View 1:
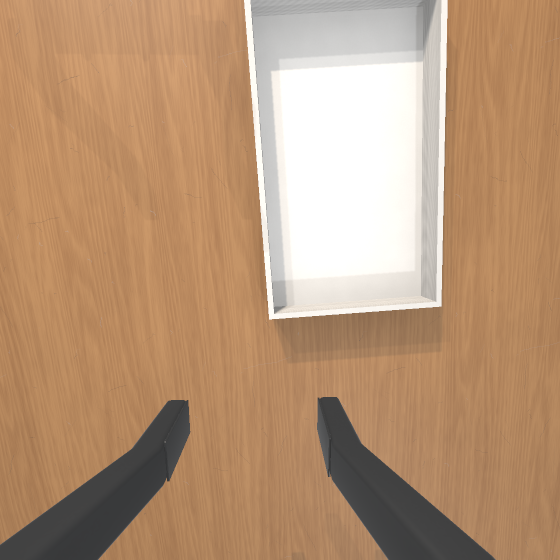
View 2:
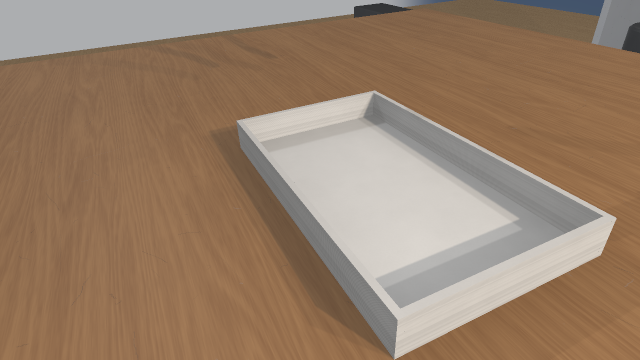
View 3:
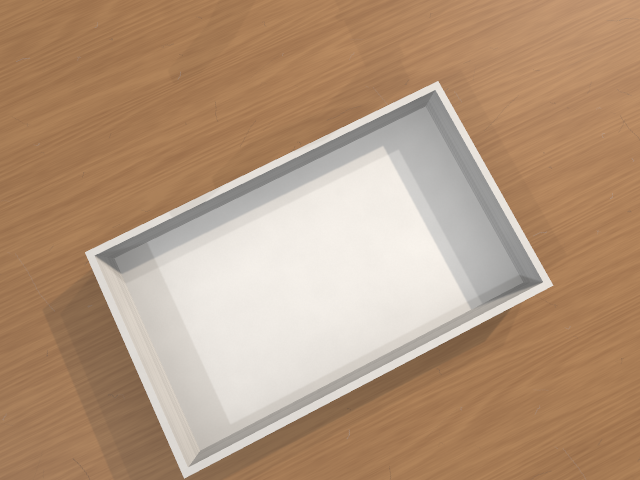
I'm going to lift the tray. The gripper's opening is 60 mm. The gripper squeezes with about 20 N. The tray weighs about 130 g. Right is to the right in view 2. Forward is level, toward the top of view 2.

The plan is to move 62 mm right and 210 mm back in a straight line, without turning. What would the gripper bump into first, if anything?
Nothing
